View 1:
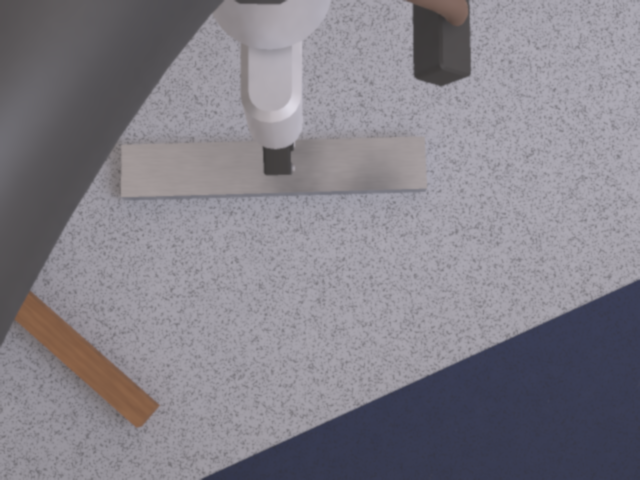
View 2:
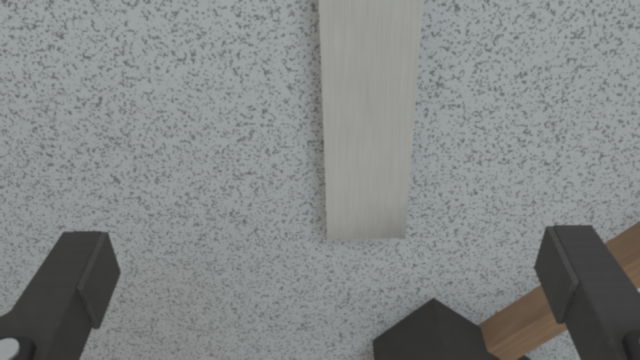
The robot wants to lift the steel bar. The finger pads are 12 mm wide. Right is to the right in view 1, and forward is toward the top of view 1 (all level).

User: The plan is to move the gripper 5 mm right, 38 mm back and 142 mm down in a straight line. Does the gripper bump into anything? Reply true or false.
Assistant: false
